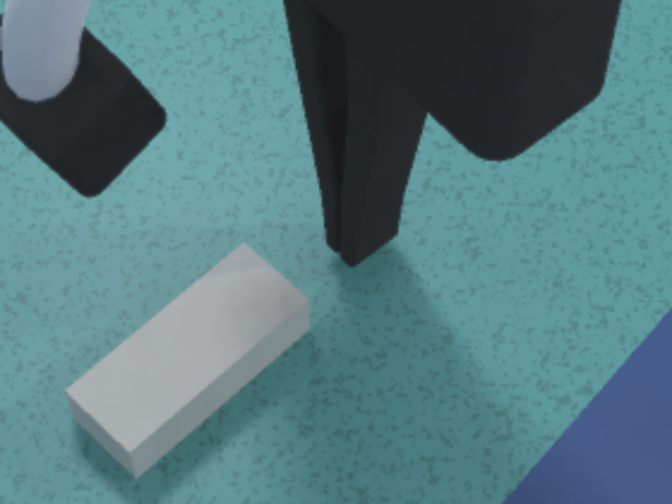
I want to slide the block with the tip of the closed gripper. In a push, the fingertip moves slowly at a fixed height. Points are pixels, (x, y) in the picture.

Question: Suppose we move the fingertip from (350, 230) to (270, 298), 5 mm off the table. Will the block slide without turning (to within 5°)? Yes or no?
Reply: Yes
